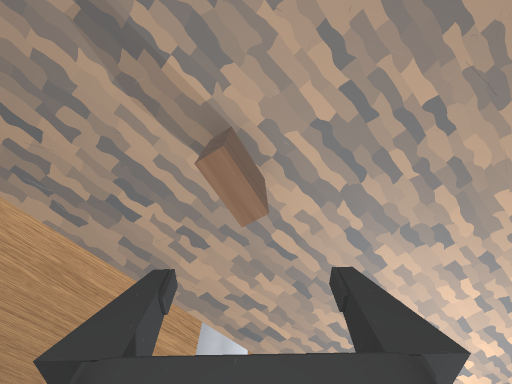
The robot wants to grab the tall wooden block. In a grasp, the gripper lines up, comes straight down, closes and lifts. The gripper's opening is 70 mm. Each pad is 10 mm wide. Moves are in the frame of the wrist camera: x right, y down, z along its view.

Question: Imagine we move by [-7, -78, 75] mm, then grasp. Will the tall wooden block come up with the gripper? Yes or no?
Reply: No

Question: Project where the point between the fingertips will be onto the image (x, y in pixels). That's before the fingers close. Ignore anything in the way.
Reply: [245, 140]
